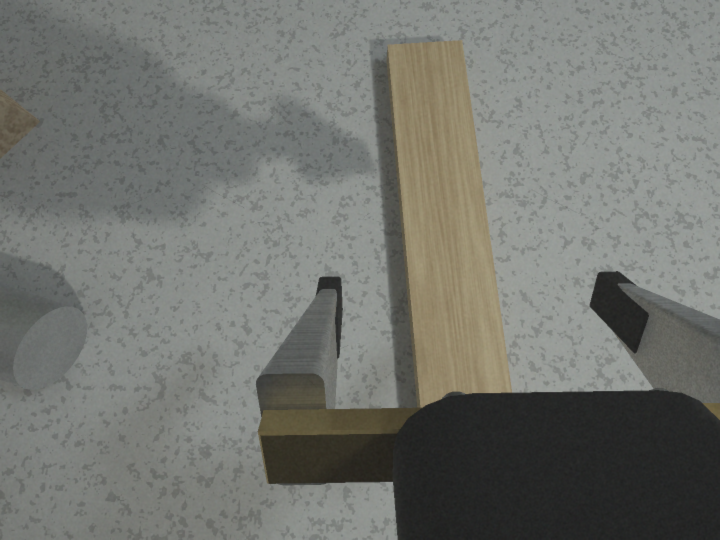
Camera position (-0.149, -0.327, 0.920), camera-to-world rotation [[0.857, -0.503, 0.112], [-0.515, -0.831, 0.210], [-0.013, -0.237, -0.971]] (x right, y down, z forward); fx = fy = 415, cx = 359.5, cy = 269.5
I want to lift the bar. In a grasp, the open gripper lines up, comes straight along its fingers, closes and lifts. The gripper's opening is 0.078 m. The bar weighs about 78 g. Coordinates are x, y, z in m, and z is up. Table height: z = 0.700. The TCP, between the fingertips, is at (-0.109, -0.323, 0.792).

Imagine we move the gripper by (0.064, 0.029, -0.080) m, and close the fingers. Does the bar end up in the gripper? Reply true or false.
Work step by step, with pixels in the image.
Open fingertips: (426, 213) and (573, 210)
Their height above the table: 0.011 m
Way in: a finger hits the bar at (416, 228).
Answer: false
